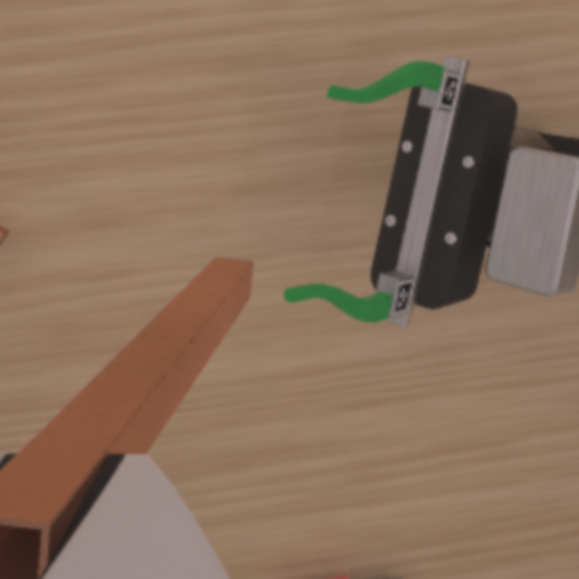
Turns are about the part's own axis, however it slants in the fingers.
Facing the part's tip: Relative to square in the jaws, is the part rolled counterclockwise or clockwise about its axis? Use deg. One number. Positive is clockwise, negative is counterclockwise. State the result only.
-6

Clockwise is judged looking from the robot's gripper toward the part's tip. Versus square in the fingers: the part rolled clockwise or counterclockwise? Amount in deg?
Clockwise, 6°

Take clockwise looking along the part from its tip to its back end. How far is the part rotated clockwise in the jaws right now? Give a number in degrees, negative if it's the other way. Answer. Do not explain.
-6
